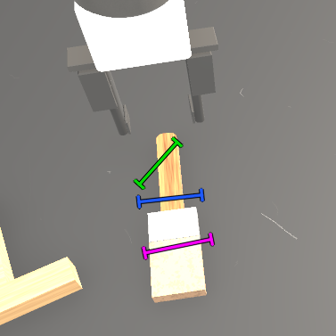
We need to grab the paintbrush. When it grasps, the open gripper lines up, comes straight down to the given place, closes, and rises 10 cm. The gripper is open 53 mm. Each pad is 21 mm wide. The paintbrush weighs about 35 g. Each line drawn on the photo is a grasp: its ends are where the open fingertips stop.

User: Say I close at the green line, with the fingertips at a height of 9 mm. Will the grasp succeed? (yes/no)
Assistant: no
